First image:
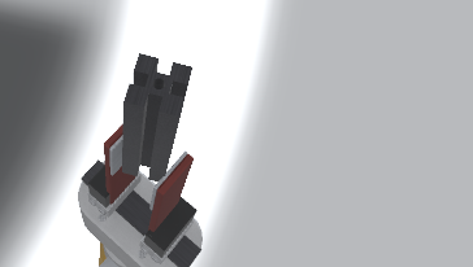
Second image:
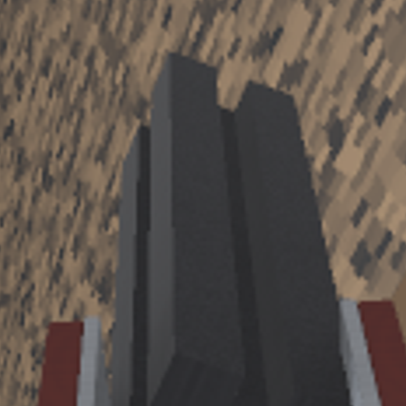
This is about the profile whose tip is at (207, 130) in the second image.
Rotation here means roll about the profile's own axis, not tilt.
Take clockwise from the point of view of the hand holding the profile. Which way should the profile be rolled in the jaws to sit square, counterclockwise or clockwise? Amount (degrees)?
Counterclockwise, 26°

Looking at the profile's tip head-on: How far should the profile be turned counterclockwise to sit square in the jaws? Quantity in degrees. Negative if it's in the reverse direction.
-26
